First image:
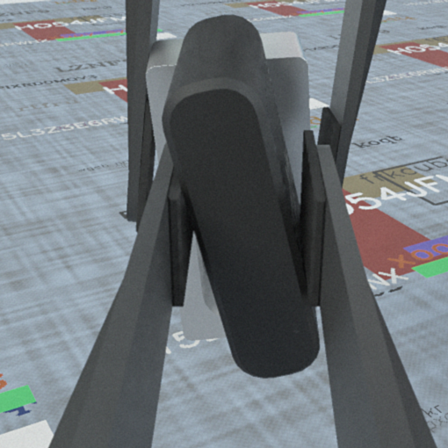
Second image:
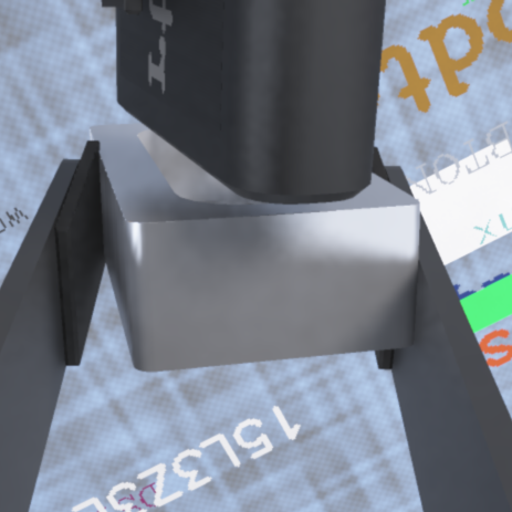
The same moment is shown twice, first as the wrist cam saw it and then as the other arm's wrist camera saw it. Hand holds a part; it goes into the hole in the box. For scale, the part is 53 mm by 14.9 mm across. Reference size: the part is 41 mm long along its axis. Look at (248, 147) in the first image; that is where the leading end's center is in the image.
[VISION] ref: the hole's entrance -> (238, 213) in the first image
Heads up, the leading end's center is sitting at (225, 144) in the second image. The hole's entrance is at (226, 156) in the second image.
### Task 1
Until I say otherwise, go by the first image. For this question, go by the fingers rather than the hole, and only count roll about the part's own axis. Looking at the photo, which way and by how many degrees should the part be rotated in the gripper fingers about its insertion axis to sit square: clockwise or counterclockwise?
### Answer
clockwise, 13.8°

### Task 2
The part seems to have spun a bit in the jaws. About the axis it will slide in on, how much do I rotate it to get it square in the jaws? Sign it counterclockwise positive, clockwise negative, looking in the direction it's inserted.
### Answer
-13.8°

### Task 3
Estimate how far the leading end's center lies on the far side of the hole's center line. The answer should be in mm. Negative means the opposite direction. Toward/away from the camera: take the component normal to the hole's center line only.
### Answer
-17

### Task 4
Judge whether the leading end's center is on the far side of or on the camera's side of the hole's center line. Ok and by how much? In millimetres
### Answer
Camera's side, 17 mm

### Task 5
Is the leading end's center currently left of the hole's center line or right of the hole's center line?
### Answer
Right

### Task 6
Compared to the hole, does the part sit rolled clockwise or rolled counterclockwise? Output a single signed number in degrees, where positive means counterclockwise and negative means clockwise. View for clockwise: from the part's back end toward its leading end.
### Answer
9.2

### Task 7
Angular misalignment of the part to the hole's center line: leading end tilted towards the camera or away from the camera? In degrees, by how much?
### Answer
Away, 3.4 deg

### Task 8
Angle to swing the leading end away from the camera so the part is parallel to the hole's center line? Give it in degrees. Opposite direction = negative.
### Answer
-3.4

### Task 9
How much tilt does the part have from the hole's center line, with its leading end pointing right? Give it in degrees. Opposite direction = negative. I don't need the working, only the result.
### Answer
2.6

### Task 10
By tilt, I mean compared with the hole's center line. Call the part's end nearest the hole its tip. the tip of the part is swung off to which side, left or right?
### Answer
right
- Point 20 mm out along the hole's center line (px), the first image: (241, 264)
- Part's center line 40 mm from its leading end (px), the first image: (247, 243)
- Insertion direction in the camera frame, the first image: [-0.11, -0.52, 0.85]
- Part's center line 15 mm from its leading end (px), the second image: (229, 9)
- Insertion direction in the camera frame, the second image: [0.01, 0.95, 0.31]
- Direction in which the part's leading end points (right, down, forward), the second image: [-0.05, 0.93, 0.35]
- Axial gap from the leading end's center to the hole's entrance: 5 mm
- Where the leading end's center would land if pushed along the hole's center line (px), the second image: (226, 183)
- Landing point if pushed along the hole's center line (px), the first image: (247, 137)

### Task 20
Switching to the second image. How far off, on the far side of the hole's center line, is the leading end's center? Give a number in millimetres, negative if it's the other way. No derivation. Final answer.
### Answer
-18

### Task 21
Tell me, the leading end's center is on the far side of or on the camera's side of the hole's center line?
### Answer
Camera's side
